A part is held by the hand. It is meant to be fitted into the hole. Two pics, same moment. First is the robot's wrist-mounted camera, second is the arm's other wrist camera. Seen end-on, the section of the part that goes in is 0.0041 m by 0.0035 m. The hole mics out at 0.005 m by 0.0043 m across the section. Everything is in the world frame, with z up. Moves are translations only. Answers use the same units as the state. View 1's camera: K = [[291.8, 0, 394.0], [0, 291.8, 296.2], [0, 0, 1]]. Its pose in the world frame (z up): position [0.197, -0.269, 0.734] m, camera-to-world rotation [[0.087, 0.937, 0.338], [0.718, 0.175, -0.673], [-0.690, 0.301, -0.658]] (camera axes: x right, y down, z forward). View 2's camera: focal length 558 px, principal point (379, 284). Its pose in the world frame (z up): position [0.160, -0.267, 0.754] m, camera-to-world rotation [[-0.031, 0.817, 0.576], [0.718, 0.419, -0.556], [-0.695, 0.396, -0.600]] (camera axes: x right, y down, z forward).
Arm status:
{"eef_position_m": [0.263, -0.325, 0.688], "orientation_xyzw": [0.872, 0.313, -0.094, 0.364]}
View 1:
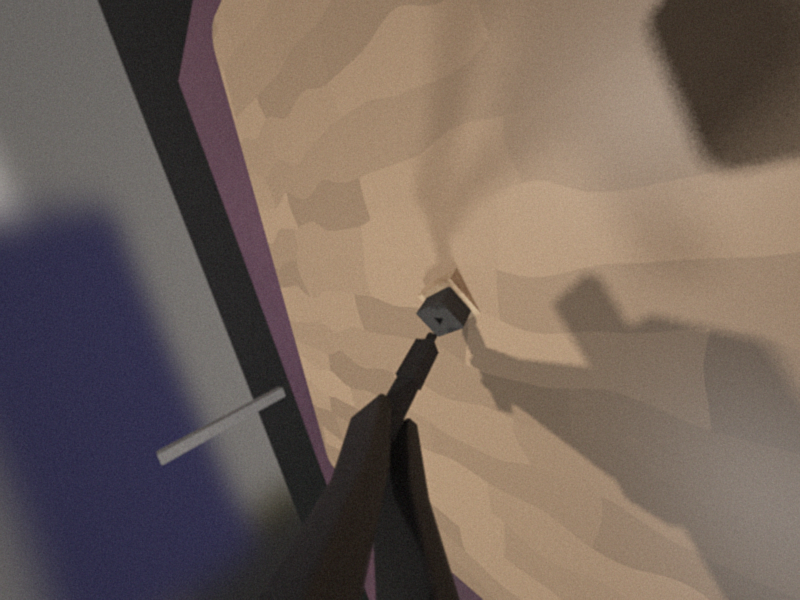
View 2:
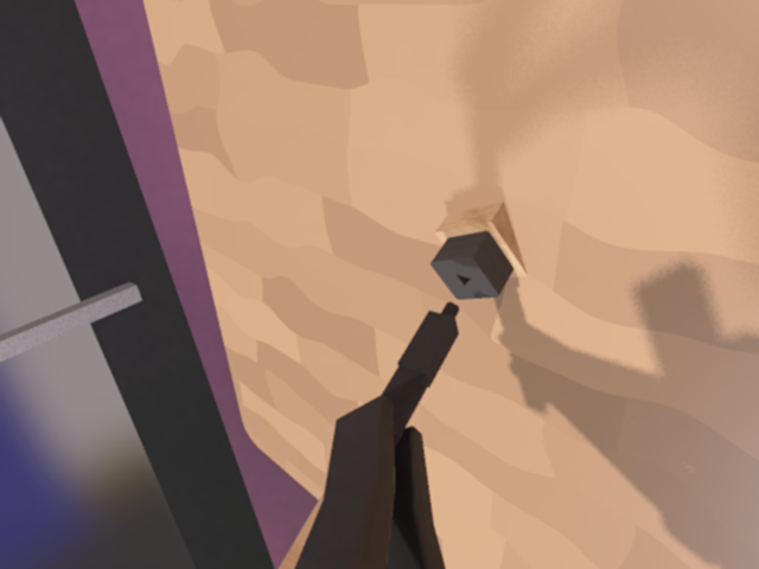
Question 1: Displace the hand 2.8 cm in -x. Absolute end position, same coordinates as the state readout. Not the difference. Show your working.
Now at [0.263, -0.325, 0.688]
Move by [-0.028, 0.000, 0.000]
x: 0.263 - 0.028 = 0.235
y: -0.325 + 0.000 = -0.325
z: 0.688 + 0.000 = 0.688
Answer: [0.235, -0.325, 0.688]
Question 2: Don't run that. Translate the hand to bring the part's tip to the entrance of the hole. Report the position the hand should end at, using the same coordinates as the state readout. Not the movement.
[0.262, -0.330, 0.677]
